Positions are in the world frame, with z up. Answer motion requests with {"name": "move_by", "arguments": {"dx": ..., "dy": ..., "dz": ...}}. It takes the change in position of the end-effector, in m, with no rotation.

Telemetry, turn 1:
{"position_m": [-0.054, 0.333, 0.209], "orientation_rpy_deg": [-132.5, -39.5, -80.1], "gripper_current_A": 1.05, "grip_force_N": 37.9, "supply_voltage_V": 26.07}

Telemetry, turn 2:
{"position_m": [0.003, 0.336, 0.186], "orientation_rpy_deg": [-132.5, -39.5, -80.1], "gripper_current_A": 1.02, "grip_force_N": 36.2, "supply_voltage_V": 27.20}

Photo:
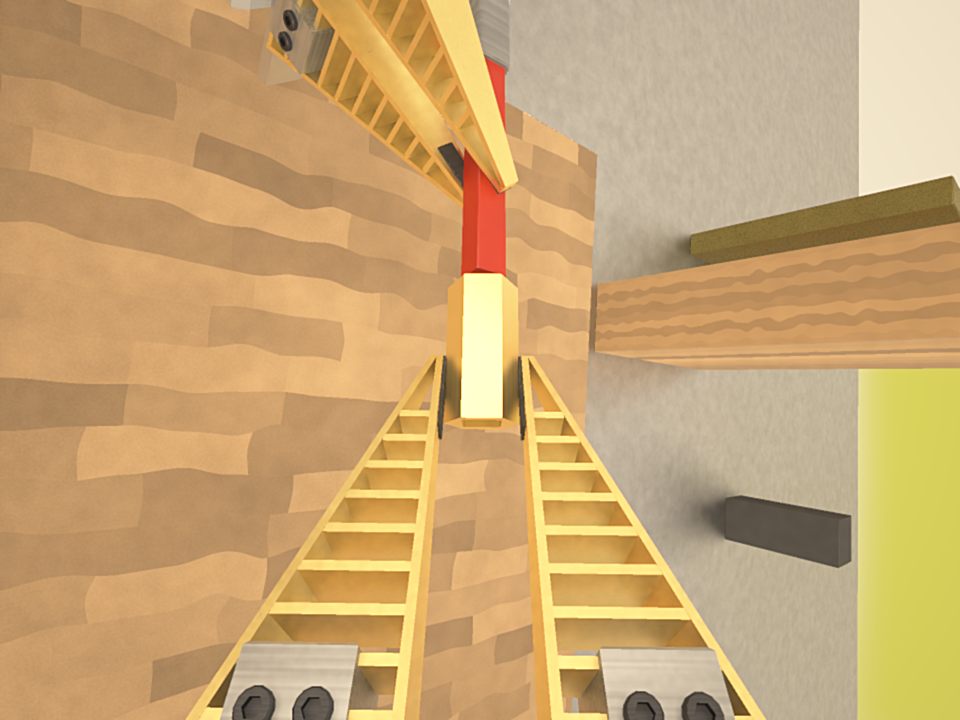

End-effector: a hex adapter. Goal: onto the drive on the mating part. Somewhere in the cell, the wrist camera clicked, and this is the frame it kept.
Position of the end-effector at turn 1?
[-0.054, 0.333, 0.209]
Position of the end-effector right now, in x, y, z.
[0.003, 0.336, 0.186]
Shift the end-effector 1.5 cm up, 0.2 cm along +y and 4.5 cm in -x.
{"name": "move_by", "arguments": {"dx": -0.045, "dy": 0.002, "dz": 0.015}}
